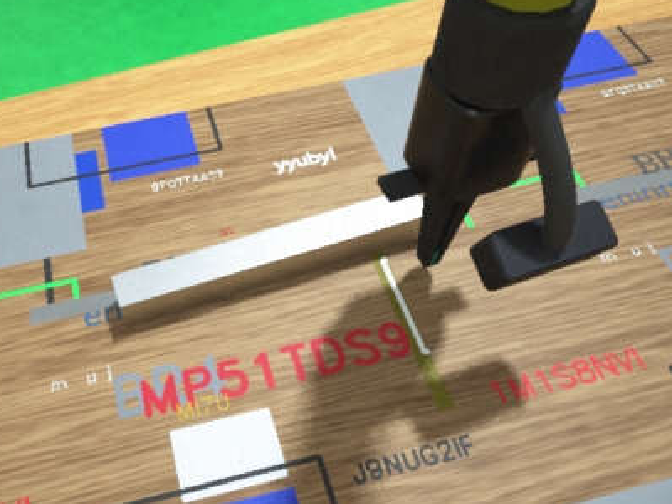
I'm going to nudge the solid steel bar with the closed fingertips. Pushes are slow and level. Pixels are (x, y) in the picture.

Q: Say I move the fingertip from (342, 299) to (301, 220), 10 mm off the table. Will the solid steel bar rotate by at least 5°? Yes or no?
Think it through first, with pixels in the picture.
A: In the picture, it goes mostly up.
The center of mass is at (274, 255).
The push's line passes right of the center of mass.
Pushing up, right of the center of mass, turns it counterclockwise.
Answer: Yes
